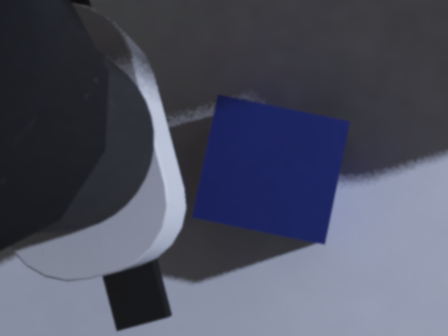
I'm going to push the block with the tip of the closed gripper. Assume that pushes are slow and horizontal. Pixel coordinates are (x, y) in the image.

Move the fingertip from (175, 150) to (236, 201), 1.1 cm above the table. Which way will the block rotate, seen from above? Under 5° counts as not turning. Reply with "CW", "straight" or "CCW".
CCW
